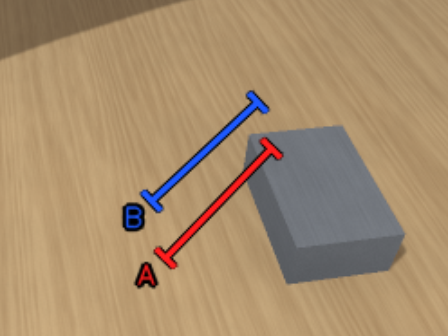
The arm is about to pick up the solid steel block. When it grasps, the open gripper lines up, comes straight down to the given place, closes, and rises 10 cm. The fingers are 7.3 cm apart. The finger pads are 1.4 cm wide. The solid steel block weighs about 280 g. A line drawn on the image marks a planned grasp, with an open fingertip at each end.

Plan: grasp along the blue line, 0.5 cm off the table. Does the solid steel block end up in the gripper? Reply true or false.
false
